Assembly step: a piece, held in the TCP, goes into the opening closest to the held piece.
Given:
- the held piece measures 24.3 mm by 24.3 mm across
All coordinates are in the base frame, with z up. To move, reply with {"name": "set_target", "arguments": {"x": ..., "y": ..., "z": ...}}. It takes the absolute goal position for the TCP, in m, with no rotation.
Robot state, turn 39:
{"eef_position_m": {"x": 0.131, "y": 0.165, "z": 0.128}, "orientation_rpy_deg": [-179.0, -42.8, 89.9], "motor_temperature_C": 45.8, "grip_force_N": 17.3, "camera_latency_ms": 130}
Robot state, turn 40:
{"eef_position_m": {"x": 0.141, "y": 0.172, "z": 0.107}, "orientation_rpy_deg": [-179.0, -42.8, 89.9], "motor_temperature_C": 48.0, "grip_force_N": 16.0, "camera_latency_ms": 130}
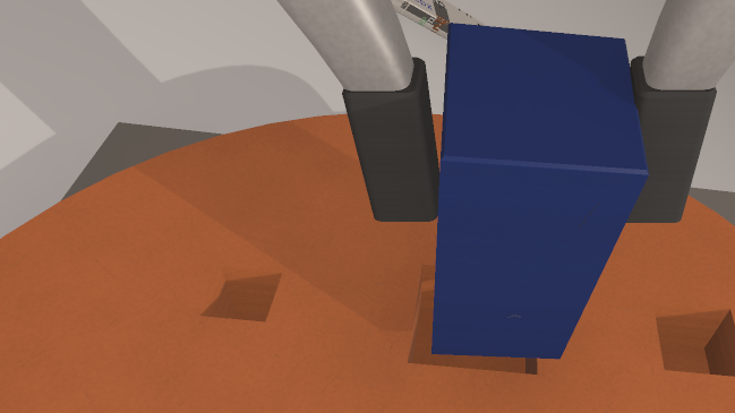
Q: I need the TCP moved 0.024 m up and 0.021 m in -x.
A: {"name": "set_target", "arguments": {"x": 0.120, "y": 0.172, "z": 0.131}}
